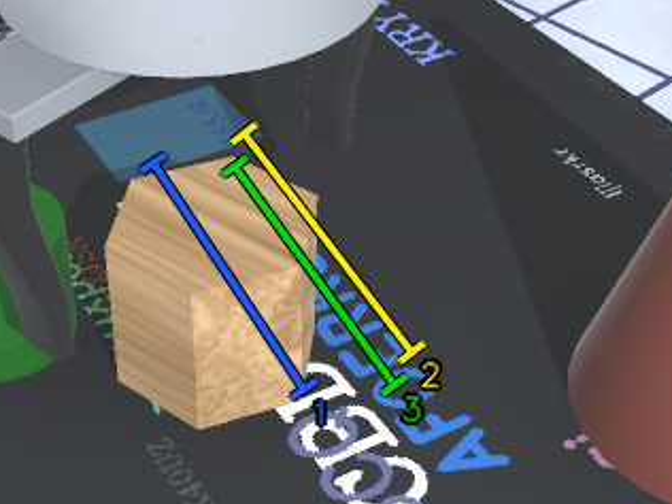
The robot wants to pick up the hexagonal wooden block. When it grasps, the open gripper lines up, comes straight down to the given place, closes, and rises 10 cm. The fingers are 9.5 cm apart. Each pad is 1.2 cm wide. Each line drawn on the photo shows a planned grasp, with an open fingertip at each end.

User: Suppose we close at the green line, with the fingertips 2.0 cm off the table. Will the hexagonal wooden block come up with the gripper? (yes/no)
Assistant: no
